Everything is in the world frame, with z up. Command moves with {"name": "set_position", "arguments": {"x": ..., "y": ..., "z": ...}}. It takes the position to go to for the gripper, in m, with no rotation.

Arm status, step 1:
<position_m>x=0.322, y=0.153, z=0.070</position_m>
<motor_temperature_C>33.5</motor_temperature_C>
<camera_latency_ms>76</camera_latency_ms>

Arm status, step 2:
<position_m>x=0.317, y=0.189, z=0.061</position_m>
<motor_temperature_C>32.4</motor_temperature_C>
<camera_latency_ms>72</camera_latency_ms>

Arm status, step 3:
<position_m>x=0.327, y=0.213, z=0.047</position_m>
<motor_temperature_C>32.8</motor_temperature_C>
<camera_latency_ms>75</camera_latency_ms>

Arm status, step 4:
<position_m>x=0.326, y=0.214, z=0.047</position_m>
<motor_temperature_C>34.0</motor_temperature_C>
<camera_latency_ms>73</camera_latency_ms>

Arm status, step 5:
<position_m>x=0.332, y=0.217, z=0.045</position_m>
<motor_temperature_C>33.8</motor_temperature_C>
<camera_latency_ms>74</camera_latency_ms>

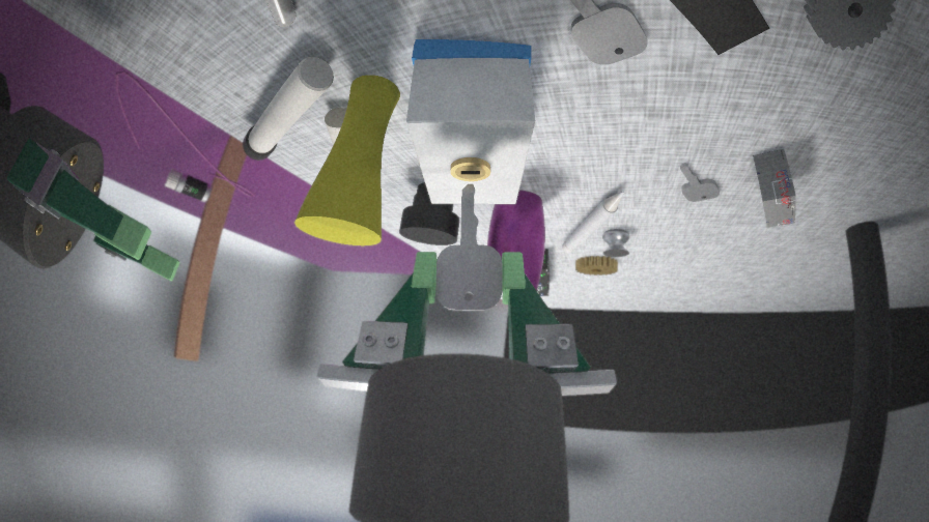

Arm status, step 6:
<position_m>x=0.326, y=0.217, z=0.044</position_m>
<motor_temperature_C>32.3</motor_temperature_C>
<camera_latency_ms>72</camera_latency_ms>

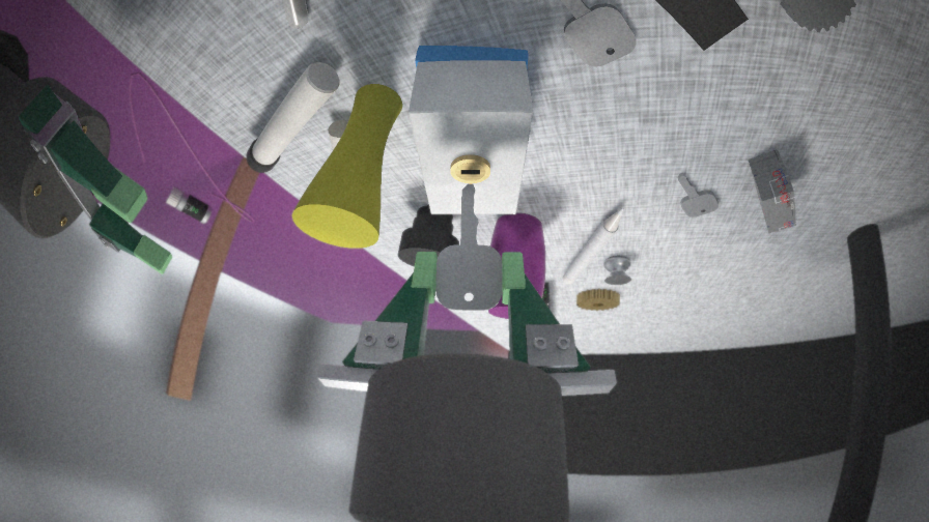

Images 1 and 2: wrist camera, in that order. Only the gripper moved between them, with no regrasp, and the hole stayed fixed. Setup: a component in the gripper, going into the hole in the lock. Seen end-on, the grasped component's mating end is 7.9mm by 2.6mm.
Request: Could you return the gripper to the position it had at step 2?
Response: {"name": "set_position", "arguments": {"x": 0.317, "y": 0.189, "z": 0.061}}
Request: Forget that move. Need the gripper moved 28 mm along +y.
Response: {"name": "set_position", "arguments": {"x": 0.326, "y": 0.245, "z": 0.044}}
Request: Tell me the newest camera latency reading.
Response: 72 ms
